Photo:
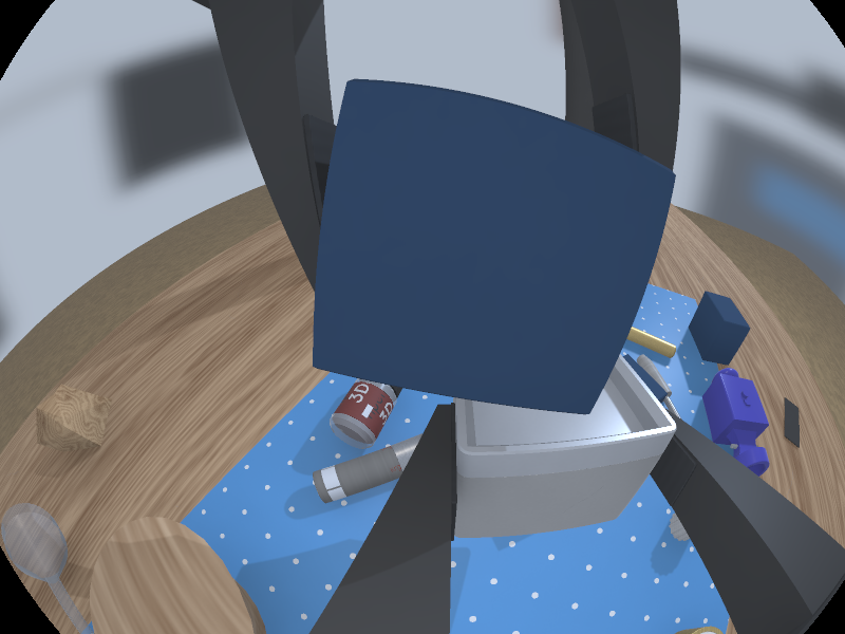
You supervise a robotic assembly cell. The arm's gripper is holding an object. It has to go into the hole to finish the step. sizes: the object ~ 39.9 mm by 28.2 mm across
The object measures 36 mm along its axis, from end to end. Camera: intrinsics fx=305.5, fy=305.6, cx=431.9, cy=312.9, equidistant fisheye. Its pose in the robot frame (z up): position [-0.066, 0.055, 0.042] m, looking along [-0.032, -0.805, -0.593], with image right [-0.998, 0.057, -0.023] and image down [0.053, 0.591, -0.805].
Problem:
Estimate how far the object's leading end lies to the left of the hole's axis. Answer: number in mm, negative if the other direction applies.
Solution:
+21.4
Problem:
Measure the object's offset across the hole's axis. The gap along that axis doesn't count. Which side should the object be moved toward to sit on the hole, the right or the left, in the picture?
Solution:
right
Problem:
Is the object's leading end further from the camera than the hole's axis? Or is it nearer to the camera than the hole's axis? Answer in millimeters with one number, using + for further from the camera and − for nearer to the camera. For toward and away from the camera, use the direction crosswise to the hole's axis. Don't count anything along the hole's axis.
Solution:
-13.6
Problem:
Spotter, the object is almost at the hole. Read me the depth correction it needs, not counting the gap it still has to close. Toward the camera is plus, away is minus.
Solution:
-13.6 mm
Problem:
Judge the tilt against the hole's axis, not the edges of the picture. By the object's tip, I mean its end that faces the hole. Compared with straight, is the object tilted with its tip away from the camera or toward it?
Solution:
It's tilted with its tip toward the camera.
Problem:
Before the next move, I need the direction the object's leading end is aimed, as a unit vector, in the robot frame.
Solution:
[0.23, 0.23, -0.95]
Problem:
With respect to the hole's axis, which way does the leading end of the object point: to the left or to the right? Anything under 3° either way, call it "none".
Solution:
Left
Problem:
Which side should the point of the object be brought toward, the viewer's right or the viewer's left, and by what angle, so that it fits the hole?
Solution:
The viewer's right, 11°
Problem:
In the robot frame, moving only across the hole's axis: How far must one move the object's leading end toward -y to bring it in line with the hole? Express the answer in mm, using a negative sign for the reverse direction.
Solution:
+4.5
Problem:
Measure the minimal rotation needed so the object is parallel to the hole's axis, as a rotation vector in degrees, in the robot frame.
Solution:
[-1, 11, 3]
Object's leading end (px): [456, 350]
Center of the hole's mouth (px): [561, 387]
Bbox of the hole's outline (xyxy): [468, 352, 662, 438]
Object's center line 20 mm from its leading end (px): [485, 234]
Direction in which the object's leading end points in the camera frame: [-0.19, 0.91, 0.37]
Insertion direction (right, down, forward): [0.01, 0.92, 0.40]
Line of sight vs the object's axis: 63°
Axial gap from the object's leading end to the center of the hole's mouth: 14.2 mm
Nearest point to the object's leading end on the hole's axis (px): [574, 331]
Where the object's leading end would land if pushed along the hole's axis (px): [454, 412]
